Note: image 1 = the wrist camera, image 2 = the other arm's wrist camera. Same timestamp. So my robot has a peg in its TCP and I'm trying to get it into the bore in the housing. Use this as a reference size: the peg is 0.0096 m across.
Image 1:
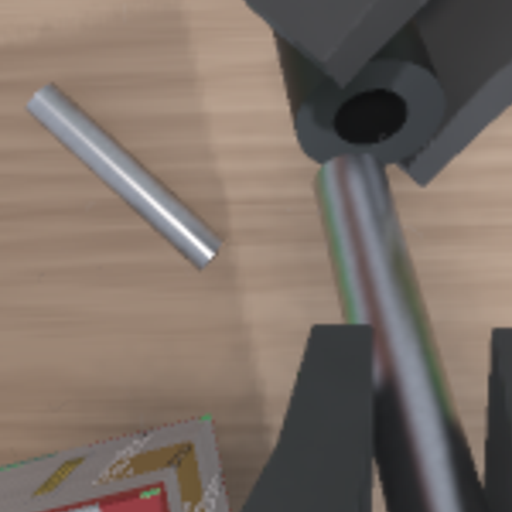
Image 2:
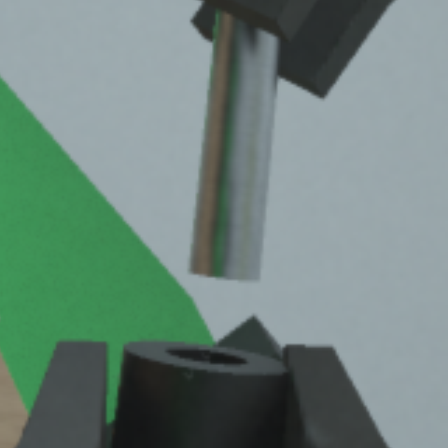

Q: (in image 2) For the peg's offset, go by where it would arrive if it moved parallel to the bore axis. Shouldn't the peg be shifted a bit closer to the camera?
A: Yes
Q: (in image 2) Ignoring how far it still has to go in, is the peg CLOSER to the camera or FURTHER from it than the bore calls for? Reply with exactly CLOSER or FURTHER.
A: FURTHER
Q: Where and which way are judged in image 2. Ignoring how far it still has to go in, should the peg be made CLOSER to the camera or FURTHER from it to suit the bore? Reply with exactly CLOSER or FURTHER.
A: CLOSER
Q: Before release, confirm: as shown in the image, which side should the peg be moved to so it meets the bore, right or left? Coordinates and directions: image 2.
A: Left
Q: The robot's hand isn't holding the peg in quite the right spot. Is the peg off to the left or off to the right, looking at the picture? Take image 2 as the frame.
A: It's off to the right.
